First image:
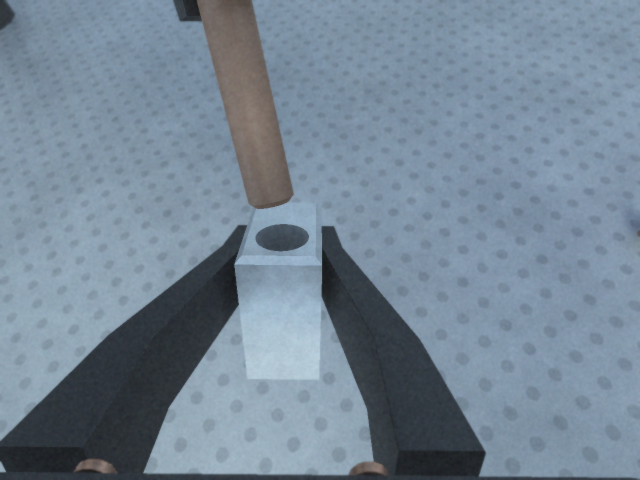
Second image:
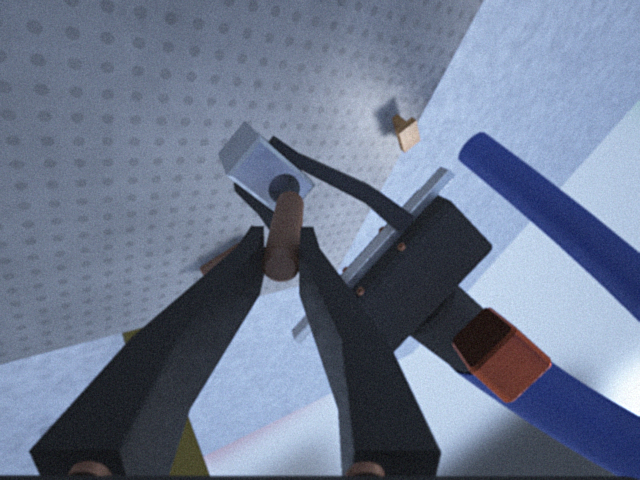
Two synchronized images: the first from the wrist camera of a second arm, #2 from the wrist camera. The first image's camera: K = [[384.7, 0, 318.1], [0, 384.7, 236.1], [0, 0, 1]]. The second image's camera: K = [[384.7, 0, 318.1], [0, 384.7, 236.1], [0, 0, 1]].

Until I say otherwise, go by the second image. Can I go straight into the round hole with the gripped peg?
No. Tilt the gripped peg's tail end 17° to the right, pivoting on its tip. Shift the gripped peg 2.9 mm toward the top of the picture. Then guide it straight in.
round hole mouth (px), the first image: (282, 236)
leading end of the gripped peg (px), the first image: (272, 203)
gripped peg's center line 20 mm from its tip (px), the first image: (255, 129)
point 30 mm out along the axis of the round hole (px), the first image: (278, 135)
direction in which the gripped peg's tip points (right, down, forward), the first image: [0.19, 0.93, 0.30]
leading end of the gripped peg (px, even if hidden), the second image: (290, 203)
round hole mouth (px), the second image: (284, 189)
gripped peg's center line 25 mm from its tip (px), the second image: (287, 224)
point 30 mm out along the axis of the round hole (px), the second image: (301, 211)
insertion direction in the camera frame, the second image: [-0.31, -0.41, 0.86]
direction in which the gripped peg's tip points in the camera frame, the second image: [-0.01, -0.43, 0.90]
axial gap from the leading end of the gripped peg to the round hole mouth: 11.7 mm
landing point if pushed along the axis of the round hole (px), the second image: (284, 195)
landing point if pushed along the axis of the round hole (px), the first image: (274, 240)
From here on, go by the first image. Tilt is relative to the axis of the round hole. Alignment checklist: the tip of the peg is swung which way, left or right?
right
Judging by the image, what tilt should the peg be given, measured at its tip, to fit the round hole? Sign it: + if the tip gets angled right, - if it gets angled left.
-10°
